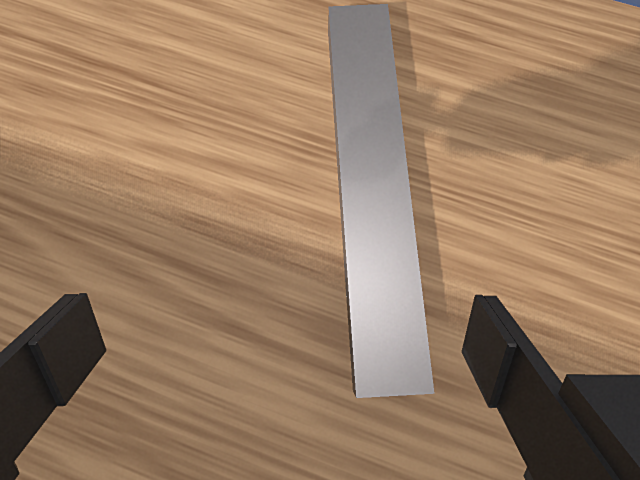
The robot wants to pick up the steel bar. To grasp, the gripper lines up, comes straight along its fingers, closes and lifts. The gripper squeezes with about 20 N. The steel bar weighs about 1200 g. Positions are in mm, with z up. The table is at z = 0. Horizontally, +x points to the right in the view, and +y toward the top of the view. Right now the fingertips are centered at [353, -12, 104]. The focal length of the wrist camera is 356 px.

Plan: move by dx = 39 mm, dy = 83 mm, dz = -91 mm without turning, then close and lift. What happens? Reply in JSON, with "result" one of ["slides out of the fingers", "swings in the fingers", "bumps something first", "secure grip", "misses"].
{"result": "secure grip"}
